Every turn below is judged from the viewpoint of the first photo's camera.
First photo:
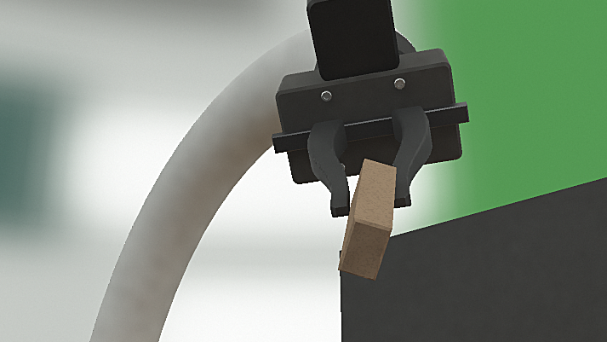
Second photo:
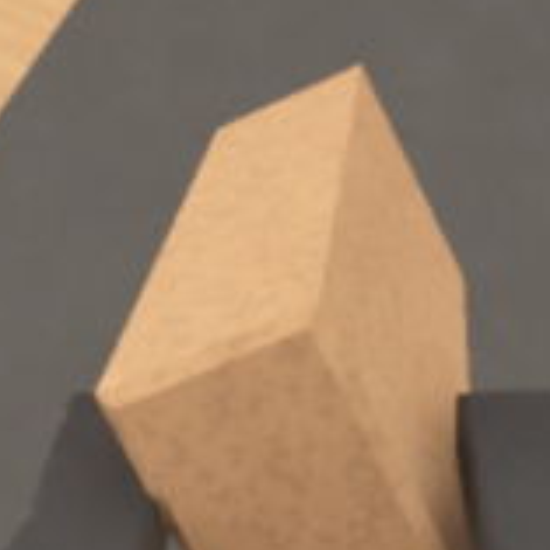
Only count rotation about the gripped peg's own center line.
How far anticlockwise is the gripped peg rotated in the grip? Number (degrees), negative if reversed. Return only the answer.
-25.4
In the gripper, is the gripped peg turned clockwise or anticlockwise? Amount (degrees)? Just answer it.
25.4 degrees clockwise
